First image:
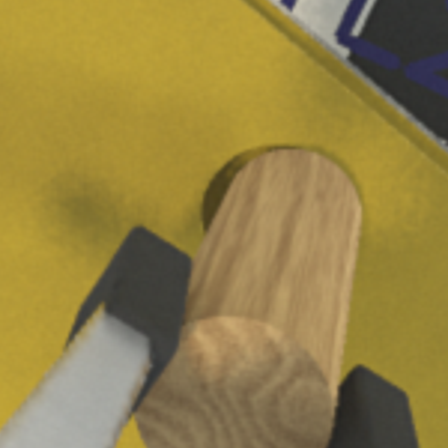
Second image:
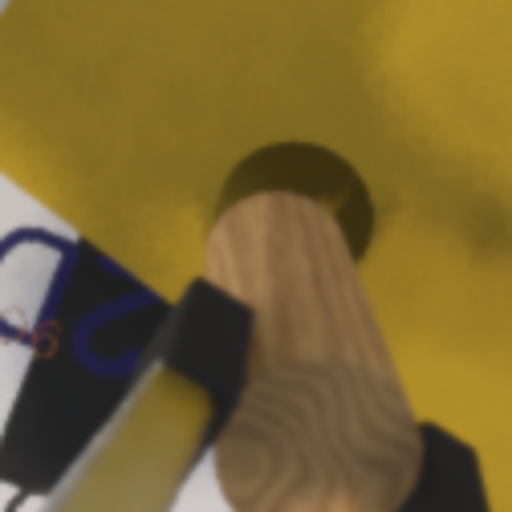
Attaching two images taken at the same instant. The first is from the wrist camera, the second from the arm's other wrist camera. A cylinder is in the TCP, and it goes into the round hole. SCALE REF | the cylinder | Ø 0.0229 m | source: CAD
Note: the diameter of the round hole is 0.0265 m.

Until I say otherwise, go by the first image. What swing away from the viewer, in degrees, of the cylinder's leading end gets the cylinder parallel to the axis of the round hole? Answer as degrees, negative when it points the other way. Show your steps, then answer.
Leading end at (292,216)
50 mm back along its center line: (257,329)
If it were straight, that would be at (297,329)
The difference has a component of 0.1 px toward the viewer
At about 7.11 px/mm, that's 0.1 / 7.11 = 0.0 mm
Its rear end leans asin(0.0 / 50) = 0° that way
So: 0
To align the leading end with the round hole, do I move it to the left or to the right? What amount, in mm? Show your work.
Leading end at (292,216), round hole at (276,218)
Gap along the axis ≈ 11.3 mm
Pushed straight in, it lands at (291,197)
Its miss has a component of 15.8 px to the right
Scale that way ≈ 5.74 px/mm
Offset = 15.8 / 5.74 = 2.8 mm
So: 2.8 mm left
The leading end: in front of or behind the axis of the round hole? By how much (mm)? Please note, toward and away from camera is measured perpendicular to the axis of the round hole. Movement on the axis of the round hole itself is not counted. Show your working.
The first image: leading end at (292,216), round hole at (276,218)
The second image: leading end at (276,262), round hole at (294,220)
Let g be the gap along the axis, d the offset away from the first image's camera, and s the offset to the right in the first image
s ≈ 2.8 mm
In the first image it looks -0.3 mm out along the axis: 0.29 g + 0.96 d - 0.02 s = -0.3
In the second image it looks 6.9 mm out along the axis: 0.26 g - 0.95 d + 0.15 s = 6.9
Solving: g = 11.4 mm, d = -3.7 mm
So: 3.7 mm in front
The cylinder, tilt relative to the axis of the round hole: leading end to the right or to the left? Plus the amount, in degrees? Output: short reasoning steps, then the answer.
Leading end at (292,216)
50 mm back along its center line: (257,329)
If it were straight, that would be at (297,329)
The difference has a component of 39.8 px to the left
At about 7.66 px/mm, that's 39.8 / 7.66 = 5.2 mm
Its rear end leans asin(5.2 / 50) = 6° that way, so its leading end points to the right
So: 6° right
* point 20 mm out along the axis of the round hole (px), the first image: (276,255)
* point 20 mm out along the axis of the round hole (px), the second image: (290,254)
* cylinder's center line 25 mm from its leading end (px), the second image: (287,312)
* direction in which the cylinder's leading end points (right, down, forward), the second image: [-0.11, -0.40, 0.91]
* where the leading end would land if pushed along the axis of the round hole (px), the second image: (279,242)
